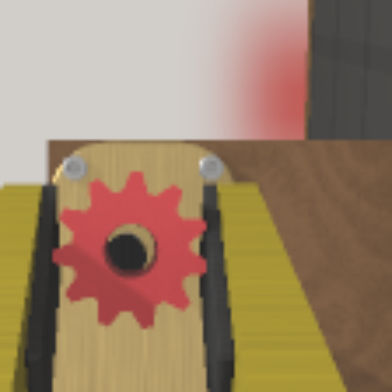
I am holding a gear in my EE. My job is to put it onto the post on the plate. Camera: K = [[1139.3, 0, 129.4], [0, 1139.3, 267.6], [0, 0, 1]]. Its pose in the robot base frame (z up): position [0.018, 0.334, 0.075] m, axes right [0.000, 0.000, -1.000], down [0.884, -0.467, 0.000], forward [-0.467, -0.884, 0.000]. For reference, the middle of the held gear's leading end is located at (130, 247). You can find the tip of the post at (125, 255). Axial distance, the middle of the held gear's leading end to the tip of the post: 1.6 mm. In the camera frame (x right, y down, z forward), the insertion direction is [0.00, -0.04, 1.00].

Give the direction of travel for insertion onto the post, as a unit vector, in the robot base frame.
[-0.50, -0.87, 0.00]
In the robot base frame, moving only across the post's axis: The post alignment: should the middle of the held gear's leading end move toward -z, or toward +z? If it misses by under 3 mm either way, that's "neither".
neither
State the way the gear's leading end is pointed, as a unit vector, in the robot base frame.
[-0.50, -0.87, 0.00]
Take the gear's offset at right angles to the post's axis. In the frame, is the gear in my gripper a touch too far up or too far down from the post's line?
up
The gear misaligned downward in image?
No
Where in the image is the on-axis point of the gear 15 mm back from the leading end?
(130, 249)
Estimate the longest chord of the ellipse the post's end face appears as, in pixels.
44
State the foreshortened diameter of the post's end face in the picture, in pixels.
43
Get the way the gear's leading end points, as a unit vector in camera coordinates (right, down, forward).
[0.00, -0.04, 1.00]
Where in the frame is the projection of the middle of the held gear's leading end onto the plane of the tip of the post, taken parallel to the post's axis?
(130, 247)
